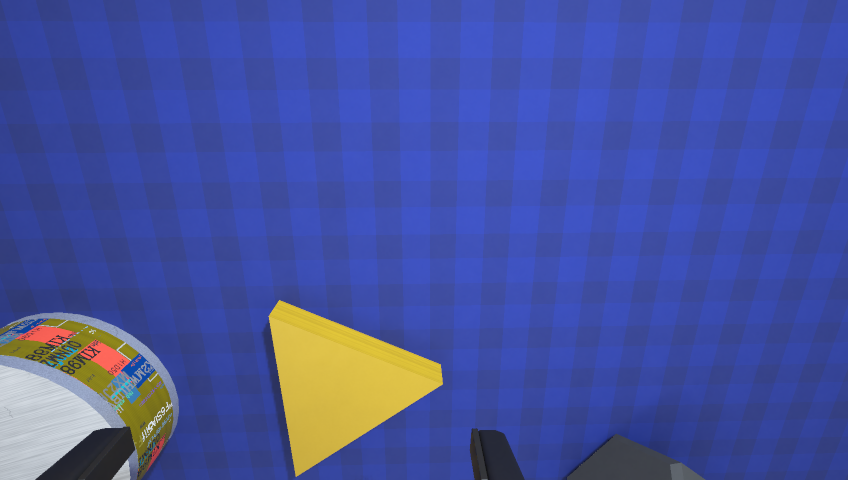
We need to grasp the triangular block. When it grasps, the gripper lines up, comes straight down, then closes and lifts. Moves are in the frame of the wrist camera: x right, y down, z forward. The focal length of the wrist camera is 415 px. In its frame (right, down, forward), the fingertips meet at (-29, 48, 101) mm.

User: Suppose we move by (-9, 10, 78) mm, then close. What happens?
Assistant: A finger hits the triangular block on the way in.

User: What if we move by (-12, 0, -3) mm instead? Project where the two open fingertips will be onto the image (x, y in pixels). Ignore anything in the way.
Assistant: (72, 442) and (420, 444)

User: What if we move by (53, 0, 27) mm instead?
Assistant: (368, 395) and (629, 397)

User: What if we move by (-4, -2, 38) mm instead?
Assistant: (203, 375) and (447, 377)

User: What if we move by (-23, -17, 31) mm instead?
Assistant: (129, 335) and (389, 339)

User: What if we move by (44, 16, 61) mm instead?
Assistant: (358, 403) and (565, 404)

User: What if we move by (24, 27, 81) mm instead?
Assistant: (318, 410) and (503, 411)

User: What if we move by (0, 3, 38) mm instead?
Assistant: (213, 393) and (457, 395)
